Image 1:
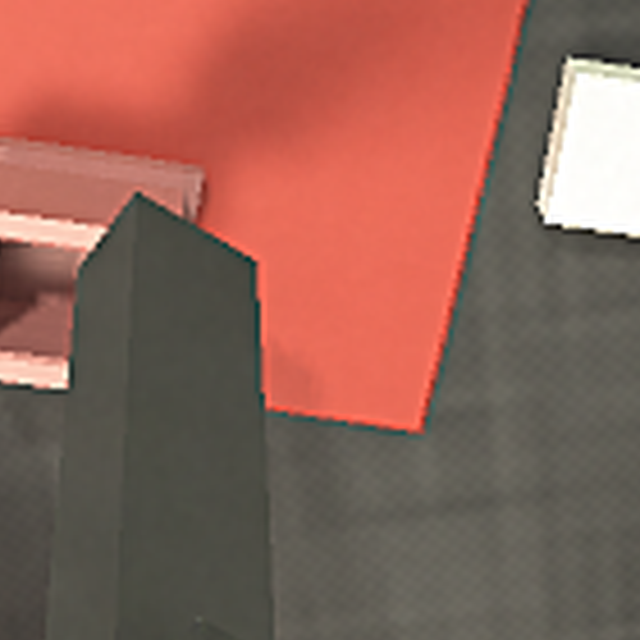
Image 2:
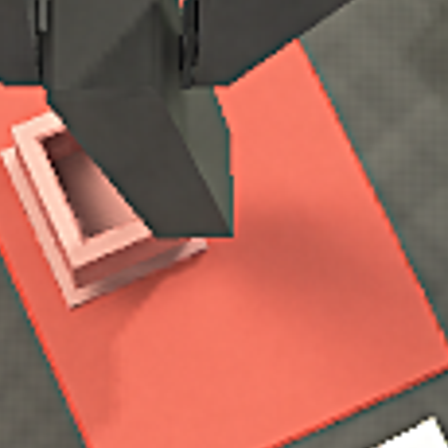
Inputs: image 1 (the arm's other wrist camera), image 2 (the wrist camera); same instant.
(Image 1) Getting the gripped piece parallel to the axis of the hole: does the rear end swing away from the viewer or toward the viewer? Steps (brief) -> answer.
Tip at (167, 260)
50 mm back along its center line: (160, 571)
If it were straight, that would be at (173, 488)
The difference has a component of 87.3 px away from the viewer
At about 10.61 px/mm, that's 87.3 / 10.61 = 8.2 mm
Its rear end leans asin(8.2 / 50) = 9° that way, so its tip points toward the viewer
Answer: toward
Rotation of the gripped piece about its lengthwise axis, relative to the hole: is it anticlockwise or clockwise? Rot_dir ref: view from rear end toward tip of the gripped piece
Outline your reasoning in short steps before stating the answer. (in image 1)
Across its tip, its midline runs from (113, 229) to (219, 290)
Matched to the hole, that would run from (104, 251) to (229, 269)
So it's rolled about 24° clockwise
Answer: clockwise
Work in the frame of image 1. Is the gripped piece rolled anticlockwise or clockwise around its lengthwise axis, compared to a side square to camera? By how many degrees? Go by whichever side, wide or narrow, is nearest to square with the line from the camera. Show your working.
Across its tip, its midline runs from (113, 229) to (219, 290)
Square to the camera, that would run from (103, 259) to (230, 261)
So it's rolled about 33° clockwise
Answer: clockwise, 33 degrees
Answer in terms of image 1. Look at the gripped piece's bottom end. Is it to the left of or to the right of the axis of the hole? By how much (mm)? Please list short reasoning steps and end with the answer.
Tip at (167, 260), hole at (63, 306)
Gap along the axis ≈ 7.8 mm
Pushed straight in, it lands at (166, 233)
Its miss has a component of 100.3 px to the right
Scale that way ≈ 9.31 px/mm
Offset = 100.3 / 9.31 = 10.8 mm
Answer: right, 10.8 mm
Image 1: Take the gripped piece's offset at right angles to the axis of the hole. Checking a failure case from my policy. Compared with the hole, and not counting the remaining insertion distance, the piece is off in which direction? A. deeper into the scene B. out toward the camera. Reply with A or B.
B
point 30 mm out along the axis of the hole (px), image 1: (52, 430)
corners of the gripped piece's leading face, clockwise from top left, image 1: (139, 196), (245, 258), (194, 321), (89, 262)
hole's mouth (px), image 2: (102, 171)
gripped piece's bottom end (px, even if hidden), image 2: (194, 187)
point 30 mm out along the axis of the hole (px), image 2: (100, 109)
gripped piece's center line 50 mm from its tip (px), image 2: (149, 107)
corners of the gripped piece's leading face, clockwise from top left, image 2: (161, 144), (226, 142), (228, 232), (162, 234)
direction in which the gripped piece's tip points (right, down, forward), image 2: [0.15, 0.13, 0.98]
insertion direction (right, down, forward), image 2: [0.00, 0.20, 0.98]
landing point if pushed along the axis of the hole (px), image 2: (192, 201)
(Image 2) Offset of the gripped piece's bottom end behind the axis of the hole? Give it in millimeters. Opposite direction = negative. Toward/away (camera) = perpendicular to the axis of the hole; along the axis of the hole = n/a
-3.7
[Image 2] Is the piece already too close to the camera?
Yes
